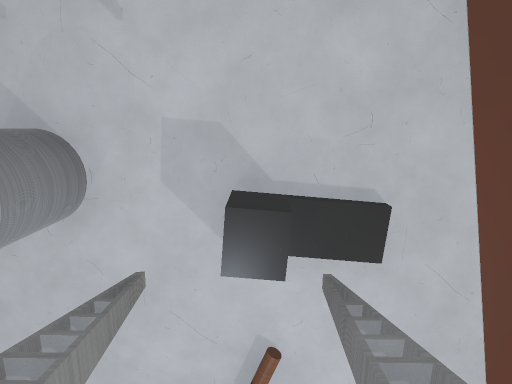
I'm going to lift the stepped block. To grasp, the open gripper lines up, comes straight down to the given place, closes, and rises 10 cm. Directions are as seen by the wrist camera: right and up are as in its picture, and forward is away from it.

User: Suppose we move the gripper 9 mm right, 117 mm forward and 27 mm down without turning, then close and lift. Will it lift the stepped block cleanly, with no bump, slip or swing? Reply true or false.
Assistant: false

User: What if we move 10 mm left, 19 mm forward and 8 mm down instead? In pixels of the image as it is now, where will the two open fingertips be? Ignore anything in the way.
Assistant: (139, 283) and (295, 285)

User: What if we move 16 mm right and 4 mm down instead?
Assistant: (179, 288) and (356, 290)
